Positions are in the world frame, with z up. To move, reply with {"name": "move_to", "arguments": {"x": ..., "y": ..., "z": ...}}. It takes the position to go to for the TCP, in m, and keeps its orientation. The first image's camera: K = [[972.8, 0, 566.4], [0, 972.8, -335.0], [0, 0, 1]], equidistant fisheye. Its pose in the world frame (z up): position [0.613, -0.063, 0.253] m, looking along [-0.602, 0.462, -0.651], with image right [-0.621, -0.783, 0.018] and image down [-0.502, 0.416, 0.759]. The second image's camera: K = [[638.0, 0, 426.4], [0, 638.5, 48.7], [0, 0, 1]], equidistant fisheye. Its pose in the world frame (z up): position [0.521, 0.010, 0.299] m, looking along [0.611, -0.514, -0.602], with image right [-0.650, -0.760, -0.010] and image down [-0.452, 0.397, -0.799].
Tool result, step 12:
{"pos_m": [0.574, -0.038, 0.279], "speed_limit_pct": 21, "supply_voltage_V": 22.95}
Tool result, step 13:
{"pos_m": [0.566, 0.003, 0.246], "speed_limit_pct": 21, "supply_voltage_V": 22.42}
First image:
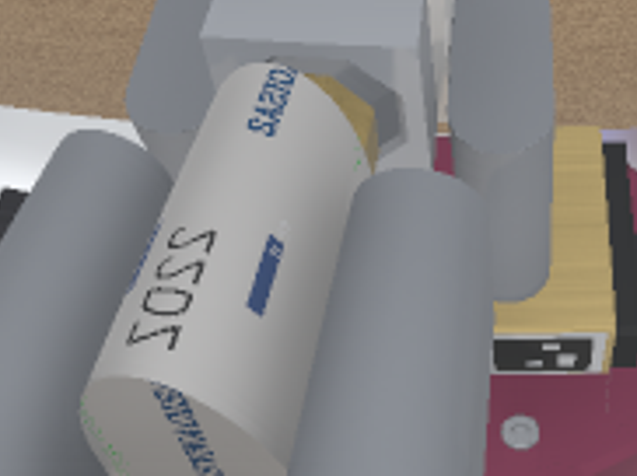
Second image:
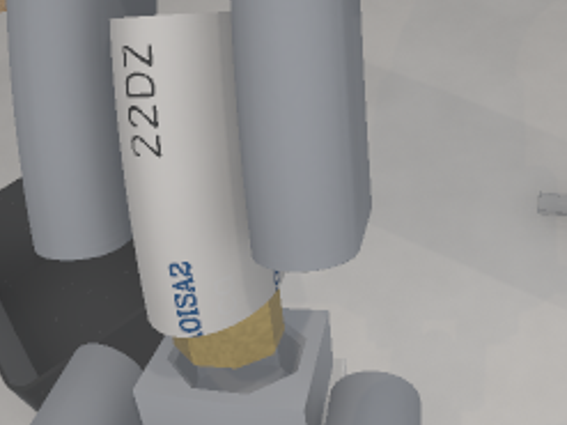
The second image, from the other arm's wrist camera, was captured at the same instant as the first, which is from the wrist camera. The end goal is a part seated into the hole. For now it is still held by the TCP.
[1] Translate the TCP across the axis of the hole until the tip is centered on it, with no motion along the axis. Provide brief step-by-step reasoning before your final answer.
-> Now at [0.566, 0.003, 0.246]
Move by [-0.001, 0.000, 0.000]
x: 0.566 - 0.001 = 0.565
y: 0.003 + 0.000 = 0.003
z: 0.246 + 0.000 = 0.246
Final answer: {"name": "move_to", "arguments": {"x": 0.565, "y": 0.003, "z": 0.246}}

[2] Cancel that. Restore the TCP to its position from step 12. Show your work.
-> Now at [0.566, 0.003, 0.246]
Move by [0.008, -0.041, 0.033]
x: 0.566 + 0.008 = 0.574
y: 0.003 - 0.041 = -0.038
z: 0.246 + 0.033 = 0.279
Final answer: {"name": "move_to", "arguments": {"x": 0.574, "y": -0.038, "z": 0.279}}
